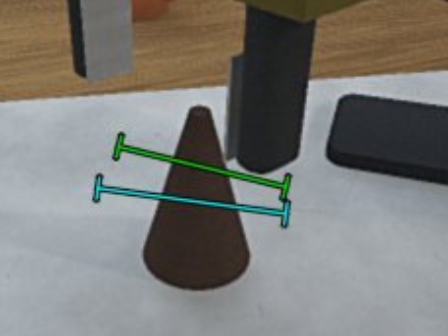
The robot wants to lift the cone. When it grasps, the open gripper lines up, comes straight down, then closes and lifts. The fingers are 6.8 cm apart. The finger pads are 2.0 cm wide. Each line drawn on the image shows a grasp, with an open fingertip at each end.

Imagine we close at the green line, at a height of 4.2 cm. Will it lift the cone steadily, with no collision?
Yes.
